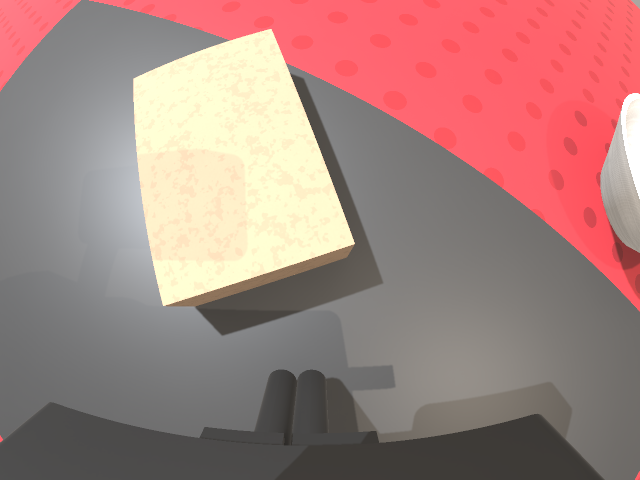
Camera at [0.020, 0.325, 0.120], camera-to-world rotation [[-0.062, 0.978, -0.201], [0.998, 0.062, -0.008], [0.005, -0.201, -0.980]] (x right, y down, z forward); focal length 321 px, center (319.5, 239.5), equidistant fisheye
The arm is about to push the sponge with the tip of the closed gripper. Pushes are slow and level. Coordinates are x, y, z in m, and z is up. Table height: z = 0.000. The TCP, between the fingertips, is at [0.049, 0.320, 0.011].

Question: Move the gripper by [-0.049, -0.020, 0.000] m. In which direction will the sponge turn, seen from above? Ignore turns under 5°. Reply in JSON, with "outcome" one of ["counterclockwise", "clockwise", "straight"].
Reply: {"outcome": "straight"}

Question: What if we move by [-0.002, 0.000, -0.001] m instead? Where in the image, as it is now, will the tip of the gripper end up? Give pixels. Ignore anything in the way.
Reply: [298, 380]

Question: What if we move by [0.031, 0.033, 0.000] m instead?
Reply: [384, 466]

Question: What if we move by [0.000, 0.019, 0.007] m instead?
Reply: [356, 395]
